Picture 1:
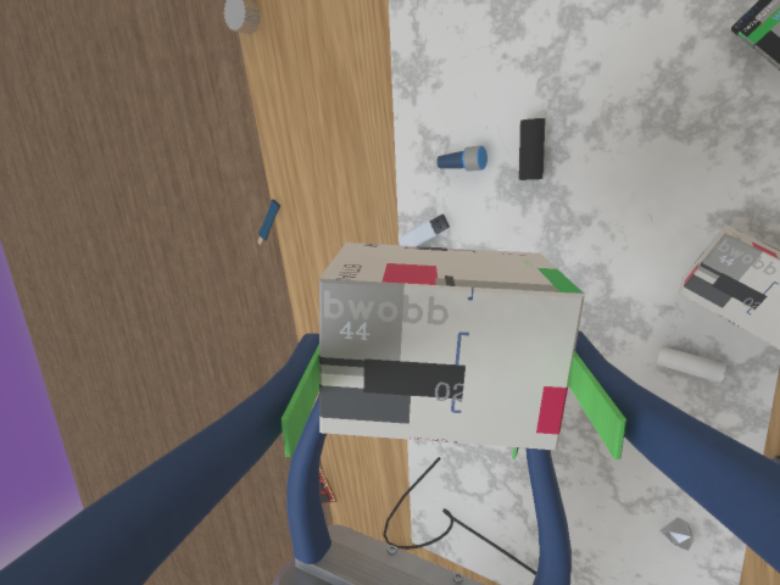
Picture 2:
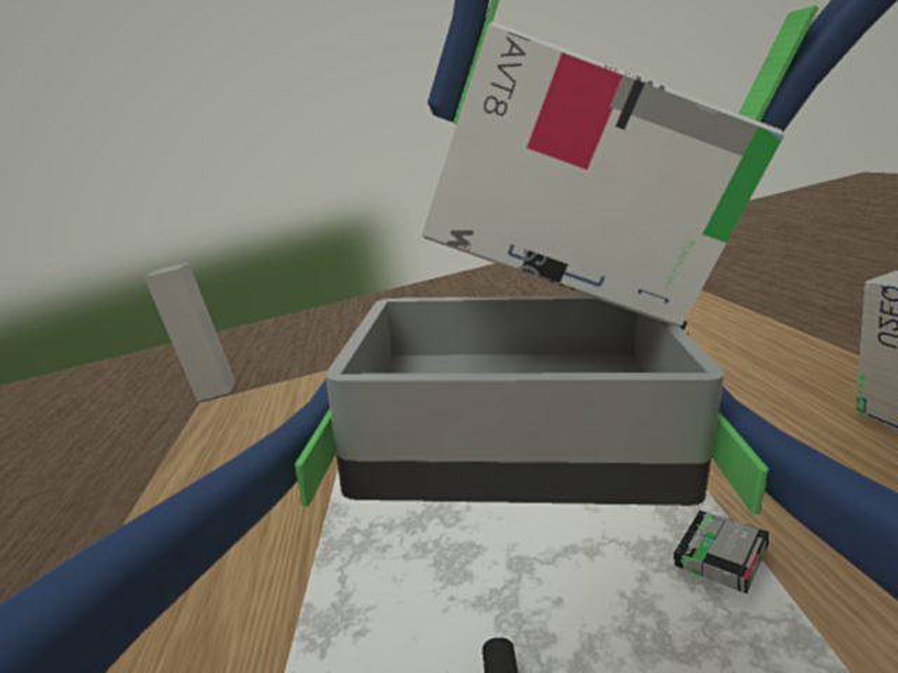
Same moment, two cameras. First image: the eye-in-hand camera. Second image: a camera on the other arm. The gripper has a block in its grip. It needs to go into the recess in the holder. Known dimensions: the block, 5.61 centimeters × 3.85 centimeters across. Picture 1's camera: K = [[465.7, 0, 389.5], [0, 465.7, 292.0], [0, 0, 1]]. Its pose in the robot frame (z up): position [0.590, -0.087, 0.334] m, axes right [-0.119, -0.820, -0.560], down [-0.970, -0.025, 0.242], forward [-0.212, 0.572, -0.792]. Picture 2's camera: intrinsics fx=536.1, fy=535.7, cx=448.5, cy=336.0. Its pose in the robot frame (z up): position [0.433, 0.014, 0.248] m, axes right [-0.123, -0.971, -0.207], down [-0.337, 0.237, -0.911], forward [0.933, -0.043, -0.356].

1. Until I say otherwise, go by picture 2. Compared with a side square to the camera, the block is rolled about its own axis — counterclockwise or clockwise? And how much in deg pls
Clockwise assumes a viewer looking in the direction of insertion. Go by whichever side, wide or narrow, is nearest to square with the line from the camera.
10 deg counterclockwise
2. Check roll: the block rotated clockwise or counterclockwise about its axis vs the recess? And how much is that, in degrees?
1 deg counterclockwise
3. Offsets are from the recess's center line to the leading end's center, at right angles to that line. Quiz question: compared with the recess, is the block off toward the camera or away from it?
Away from it
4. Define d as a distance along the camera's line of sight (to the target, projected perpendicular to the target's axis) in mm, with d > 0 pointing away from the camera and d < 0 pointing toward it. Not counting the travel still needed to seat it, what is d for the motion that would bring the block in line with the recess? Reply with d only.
-19
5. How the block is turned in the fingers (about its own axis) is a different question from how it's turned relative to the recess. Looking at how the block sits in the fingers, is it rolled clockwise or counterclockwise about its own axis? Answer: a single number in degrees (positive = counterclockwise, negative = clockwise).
-5
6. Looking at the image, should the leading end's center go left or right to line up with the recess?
left
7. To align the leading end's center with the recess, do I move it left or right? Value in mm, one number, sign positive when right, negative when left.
-6
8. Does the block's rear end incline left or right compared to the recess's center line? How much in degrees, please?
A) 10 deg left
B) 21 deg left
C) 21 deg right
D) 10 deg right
C
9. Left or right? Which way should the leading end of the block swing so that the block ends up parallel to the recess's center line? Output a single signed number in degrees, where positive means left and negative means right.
-21
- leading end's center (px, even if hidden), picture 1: (437, 309)
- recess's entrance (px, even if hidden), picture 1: (421, 346)
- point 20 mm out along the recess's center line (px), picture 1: (398, 369)
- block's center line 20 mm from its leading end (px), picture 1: (439, 334)
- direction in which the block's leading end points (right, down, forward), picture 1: [0.06, -0.30, 0.95]
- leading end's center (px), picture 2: (542, 261)
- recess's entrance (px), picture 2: (513, 329)
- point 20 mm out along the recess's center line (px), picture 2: (514, 234)
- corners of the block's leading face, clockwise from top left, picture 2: (439, 211), (630, 278), (675, 326), (424, 238)
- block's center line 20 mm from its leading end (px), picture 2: (577, 178)
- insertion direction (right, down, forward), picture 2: [0.04, 0.94, 0.34]
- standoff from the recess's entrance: 11 mm
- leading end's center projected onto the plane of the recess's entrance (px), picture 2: (541, 304)
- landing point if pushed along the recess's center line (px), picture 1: (447, 300)
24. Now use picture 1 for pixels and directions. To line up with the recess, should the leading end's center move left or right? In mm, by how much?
9 mm left
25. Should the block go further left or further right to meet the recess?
left
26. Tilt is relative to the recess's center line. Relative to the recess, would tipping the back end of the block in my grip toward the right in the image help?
No
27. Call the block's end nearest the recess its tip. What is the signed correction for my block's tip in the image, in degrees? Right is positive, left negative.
21°
